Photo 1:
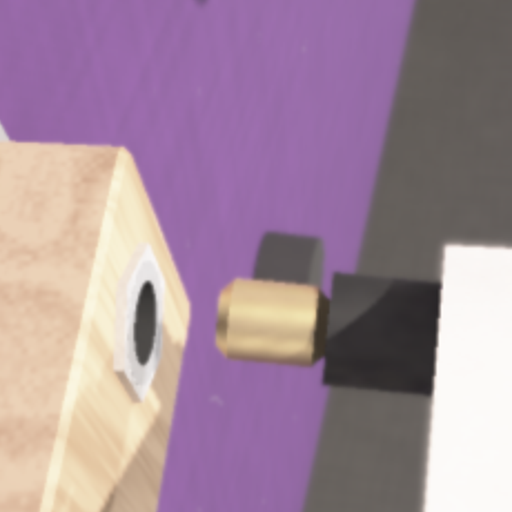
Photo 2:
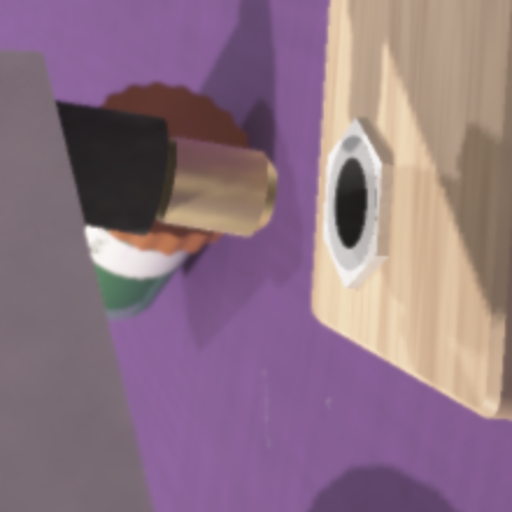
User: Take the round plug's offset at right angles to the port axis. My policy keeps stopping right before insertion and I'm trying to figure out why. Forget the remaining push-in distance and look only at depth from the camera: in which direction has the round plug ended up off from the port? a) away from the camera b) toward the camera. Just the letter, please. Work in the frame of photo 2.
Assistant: a
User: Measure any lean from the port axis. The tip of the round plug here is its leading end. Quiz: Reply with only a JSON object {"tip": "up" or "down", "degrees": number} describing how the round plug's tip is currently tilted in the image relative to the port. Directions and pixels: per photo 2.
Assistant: {"tip": "down", "degrees": 6}
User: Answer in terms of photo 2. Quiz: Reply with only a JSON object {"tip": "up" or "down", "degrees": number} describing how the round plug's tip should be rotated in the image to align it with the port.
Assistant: {"tip": "up", "degrees": 6}
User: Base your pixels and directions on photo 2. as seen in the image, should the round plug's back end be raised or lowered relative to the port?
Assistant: it should be lowered.
